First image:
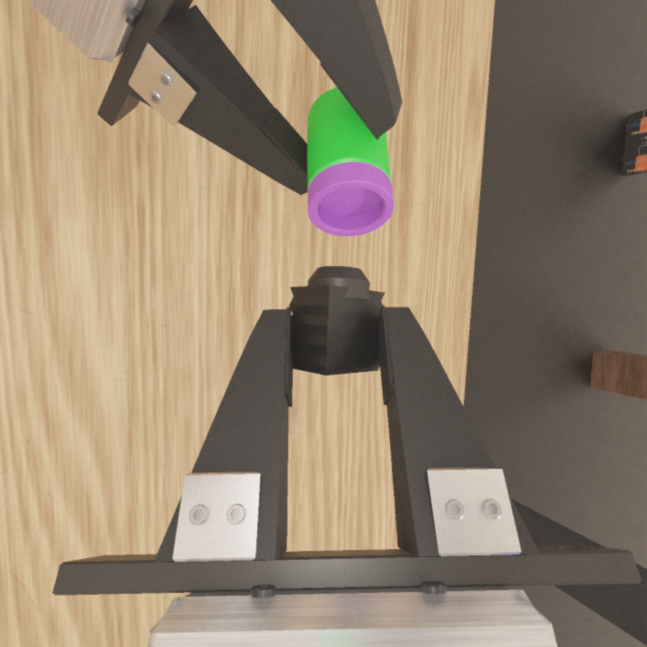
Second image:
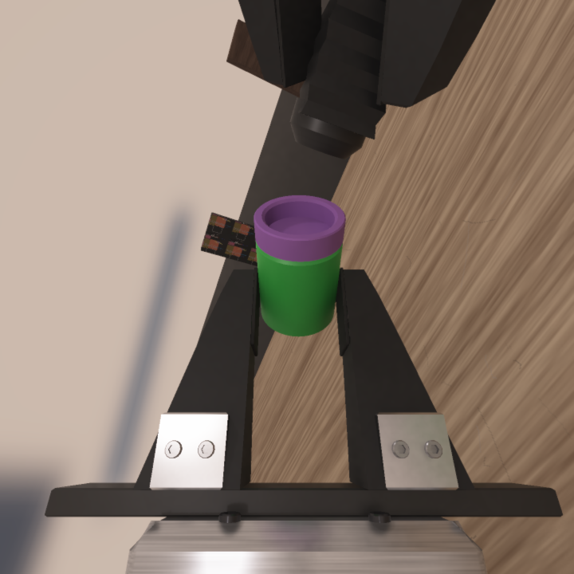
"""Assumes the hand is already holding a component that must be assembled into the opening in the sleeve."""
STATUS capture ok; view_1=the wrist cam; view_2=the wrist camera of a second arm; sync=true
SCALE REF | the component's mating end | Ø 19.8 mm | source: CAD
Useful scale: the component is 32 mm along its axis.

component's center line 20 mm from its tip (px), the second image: (350, 63)
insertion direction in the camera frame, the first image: [-0.02, -0.93, 0.36]
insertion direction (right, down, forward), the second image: [0.01, 0.76, 0.65]
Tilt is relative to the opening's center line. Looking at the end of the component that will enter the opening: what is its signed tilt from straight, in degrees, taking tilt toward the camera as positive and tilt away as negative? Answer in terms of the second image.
13.9°
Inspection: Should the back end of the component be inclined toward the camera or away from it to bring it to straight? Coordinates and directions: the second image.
The back end should be inclined 13.9° toward the camera.
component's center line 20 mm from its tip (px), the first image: (336, 332)
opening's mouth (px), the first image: (350, 212)
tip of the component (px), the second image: (320, 150)
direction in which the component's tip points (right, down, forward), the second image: [-0.30, 0.84, 0.45]
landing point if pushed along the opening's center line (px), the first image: (337, 218)
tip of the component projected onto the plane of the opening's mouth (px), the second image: (316, 216)
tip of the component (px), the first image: (339, 269)
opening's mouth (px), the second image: (299, 214)
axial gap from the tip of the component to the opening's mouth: 0.019 m
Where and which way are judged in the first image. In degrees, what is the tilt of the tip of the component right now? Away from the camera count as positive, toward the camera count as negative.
-21.3°
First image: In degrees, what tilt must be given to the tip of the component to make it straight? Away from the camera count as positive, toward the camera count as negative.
+21.3°
